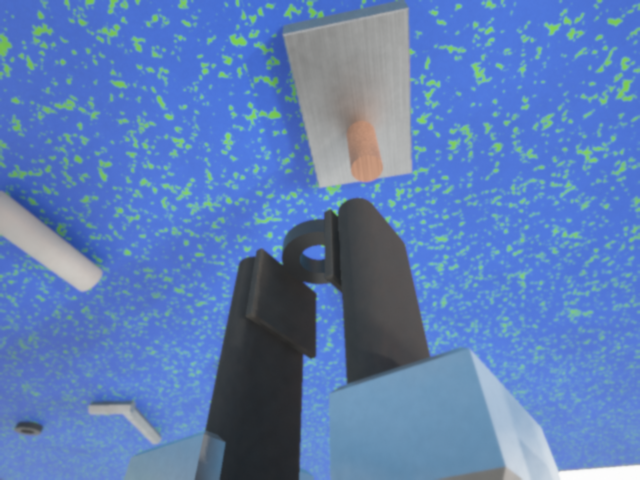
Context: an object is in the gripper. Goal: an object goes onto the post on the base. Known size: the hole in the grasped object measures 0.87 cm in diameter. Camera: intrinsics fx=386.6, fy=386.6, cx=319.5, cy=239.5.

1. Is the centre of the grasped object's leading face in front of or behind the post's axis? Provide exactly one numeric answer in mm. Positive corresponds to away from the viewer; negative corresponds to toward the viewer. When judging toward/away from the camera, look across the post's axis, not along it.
6.2
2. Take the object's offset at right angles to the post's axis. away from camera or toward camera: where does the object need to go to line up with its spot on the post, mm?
toward camera, 6.2 mm
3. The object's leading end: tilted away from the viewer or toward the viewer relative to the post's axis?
away
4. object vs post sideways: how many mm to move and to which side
12.8 mm, right
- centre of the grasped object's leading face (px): (319, 246)
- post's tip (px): (367, 169)
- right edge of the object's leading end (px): (356, 242)
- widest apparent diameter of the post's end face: 32 px
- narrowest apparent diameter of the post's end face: 26 px
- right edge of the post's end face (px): (383, 167)
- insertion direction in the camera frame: [-0.02, -0.72, 0.70]
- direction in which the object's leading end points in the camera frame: [-0.02, -0.69, 0.72]
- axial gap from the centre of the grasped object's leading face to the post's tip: 18.2 mm
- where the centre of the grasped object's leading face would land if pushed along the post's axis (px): (318, 194)
